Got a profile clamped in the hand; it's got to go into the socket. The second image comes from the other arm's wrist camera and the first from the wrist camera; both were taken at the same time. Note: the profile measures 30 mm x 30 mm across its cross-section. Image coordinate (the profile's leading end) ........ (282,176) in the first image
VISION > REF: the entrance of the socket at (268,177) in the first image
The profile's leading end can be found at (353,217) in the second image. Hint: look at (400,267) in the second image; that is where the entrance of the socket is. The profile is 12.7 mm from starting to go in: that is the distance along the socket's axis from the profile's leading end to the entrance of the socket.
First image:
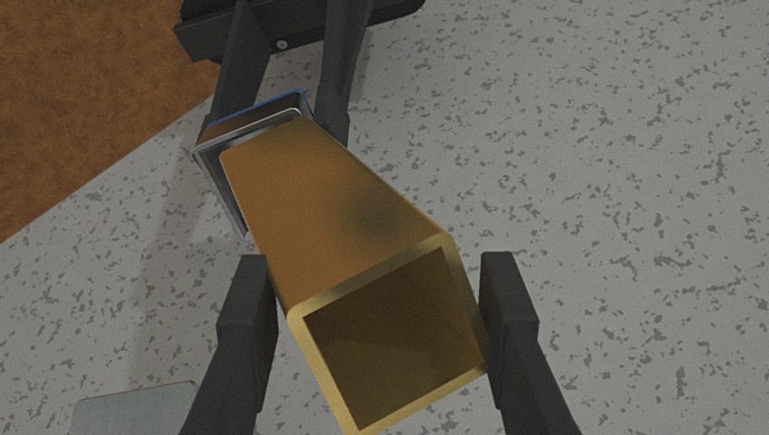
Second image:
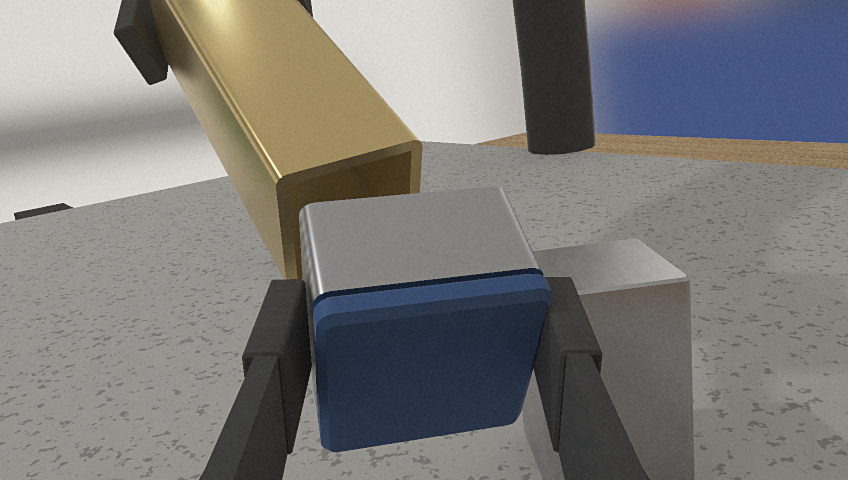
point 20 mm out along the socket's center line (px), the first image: (262,201)
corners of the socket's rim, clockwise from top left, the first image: (203,153), (292,117), (330,200), (246,233)
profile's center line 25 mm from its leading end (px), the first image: (299,199)
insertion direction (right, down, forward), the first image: [-0.07, -0.40, 0.91]
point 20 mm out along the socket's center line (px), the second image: (381,200)
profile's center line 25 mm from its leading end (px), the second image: (306,149)
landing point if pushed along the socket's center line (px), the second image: (363,261)
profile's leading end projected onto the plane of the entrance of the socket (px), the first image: (285,162)
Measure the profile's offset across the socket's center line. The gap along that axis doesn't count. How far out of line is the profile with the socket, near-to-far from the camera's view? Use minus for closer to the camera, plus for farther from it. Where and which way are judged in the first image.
-6.4 mm
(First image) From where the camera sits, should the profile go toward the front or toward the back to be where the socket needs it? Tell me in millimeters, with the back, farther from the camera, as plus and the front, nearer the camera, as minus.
+6.4 mm
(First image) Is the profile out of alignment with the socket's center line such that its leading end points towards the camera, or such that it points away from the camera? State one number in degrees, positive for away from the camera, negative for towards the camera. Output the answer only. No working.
8.5
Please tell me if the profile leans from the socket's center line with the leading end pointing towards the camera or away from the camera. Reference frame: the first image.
away
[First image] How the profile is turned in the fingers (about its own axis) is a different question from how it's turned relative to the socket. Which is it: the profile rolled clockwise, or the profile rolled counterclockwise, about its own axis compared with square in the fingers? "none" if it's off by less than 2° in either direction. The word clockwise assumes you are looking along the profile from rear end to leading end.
counterclockwise
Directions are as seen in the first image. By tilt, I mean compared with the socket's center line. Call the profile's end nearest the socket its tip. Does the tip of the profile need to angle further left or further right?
Further right
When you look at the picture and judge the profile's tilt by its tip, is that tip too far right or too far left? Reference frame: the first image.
The tip is too far left.
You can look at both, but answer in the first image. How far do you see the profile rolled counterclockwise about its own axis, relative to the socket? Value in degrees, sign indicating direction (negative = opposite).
-1.1
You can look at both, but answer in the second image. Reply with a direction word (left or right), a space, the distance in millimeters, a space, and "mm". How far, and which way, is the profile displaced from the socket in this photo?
left 6.6 mm
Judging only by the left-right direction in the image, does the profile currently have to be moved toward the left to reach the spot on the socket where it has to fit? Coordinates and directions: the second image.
No
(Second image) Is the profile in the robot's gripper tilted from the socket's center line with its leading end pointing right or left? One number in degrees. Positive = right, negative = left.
15.2
